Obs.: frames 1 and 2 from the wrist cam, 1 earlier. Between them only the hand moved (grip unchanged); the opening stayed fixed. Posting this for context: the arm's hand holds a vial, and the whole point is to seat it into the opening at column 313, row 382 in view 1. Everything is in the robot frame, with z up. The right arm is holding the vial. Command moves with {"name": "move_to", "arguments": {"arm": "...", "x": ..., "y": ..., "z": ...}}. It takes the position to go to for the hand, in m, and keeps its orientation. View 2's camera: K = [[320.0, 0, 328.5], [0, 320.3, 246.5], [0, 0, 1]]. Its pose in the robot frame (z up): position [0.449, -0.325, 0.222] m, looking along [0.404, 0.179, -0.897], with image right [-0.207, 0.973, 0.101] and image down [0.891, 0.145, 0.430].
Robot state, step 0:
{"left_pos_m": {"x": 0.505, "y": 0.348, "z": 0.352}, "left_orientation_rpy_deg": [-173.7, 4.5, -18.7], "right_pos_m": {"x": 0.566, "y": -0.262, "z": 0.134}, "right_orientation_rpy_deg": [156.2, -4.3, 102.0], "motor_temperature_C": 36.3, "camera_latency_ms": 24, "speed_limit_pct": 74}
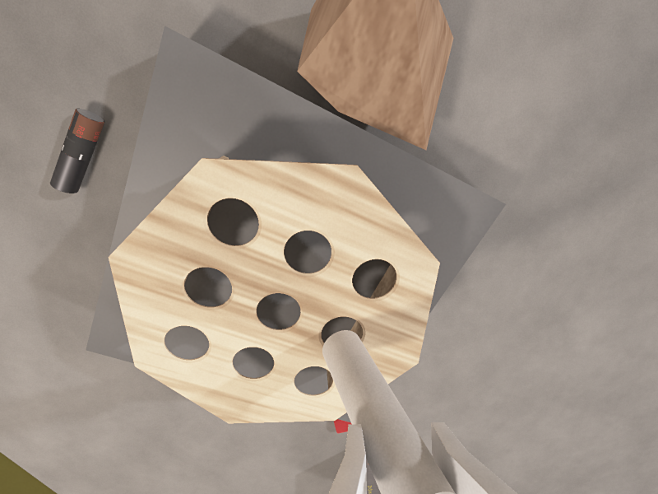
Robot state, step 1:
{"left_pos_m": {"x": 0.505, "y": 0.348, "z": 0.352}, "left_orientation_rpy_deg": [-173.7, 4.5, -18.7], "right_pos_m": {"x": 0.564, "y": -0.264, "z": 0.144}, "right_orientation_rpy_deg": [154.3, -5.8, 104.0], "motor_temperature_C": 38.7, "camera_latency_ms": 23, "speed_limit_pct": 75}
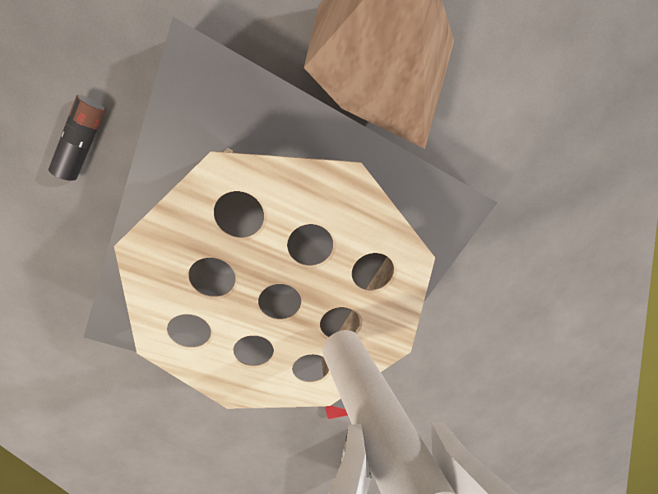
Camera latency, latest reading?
23 ms
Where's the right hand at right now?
{"x": 0.564, "y": -0.264, "z": 0.144}
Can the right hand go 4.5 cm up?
{"name": "move_to", "arguments": {"arm": "right", "x": 0.564, "y": -0.264, "z": 0.189}}
